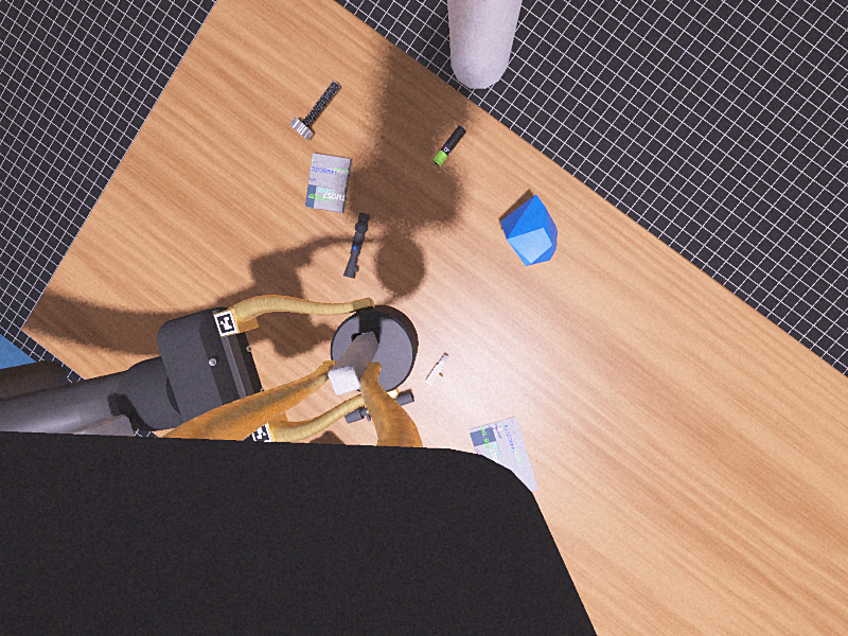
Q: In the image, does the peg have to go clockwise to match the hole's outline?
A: Yes.
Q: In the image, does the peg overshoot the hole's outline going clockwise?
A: No.
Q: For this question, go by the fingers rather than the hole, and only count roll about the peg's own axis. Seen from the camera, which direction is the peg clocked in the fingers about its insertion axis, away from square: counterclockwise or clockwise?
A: counterclockwise
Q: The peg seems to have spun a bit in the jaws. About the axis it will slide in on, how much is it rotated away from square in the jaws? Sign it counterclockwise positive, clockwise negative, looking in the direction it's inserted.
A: 21°
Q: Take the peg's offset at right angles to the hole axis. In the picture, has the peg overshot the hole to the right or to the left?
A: It has overshot to the right.
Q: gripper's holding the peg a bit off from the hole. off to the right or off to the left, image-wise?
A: to the right
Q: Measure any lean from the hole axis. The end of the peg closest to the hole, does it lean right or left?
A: It leans left.
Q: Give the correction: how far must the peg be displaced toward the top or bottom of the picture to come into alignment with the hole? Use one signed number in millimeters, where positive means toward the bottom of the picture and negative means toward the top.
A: +2 mm
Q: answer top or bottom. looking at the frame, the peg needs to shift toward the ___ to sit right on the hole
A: bottom
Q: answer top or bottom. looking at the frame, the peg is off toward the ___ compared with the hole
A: top
